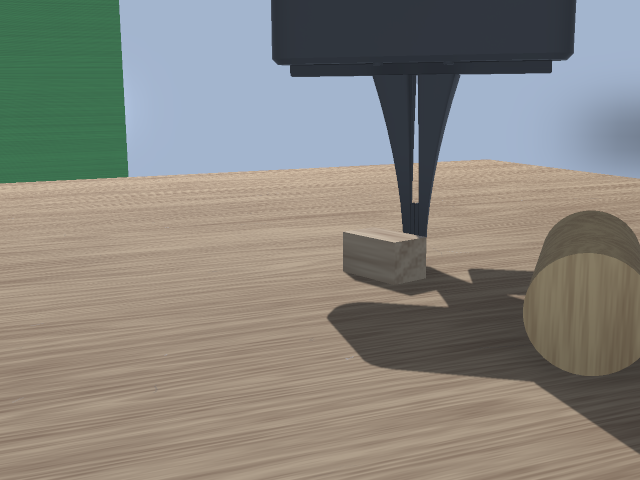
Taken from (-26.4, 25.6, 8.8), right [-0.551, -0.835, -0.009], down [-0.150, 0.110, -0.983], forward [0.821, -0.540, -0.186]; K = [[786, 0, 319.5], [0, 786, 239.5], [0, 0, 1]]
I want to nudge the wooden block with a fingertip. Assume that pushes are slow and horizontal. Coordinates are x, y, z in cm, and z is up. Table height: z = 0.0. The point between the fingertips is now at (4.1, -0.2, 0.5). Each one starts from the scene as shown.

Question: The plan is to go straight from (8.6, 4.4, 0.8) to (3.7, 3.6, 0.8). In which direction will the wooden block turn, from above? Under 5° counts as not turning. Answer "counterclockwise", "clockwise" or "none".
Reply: counterclockwise

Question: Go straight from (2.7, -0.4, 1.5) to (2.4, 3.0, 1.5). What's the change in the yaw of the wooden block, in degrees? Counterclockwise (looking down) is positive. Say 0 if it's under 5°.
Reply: -42

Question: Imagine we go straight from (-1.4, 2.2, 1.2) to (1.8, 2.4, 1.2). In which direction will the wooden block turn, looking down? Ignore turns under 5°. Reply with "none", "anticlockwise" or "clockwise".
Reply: none

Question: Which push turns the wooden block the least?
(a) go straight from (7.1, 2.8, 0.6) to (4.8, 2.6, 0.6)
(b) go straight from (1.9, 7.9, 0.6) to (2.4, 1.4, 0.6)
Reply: (a)

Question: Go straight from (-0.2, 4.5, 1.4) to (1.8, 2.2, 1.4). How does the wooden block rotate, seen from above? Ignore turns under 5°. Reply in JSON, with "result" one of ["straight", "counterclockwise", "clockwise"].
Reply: {"result": "counterclockwise"}

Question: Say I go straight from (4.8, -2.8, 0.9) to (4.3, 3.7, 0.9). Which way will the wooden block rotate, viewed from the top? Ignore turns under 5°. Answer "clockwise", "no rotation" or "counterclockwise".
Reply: counterclockwise
